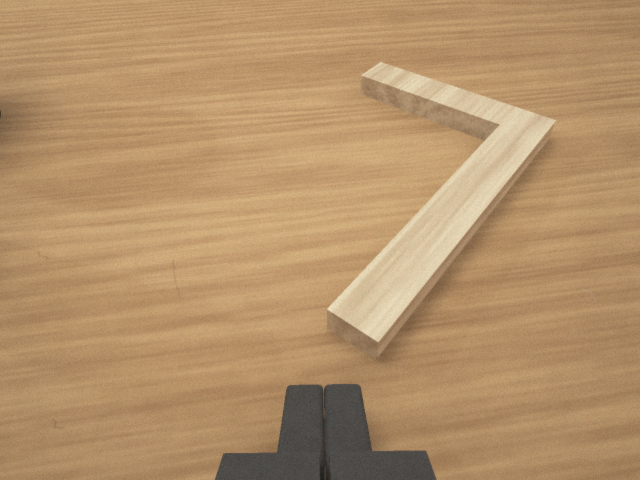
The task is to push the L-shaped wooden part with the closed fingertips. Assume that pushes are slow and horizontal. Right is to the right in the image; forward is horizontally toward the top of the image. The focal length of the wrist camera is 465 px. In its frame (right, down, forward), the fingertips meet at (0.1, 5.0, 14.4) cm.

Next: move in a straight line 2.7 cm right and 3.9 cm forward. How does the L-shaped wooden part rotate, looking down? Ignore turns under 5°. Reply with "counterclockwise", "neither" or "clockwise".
neither

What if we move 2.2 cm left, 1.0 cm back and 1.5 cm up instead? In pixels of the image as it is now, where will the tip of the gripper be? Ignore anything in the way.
(241, 412)
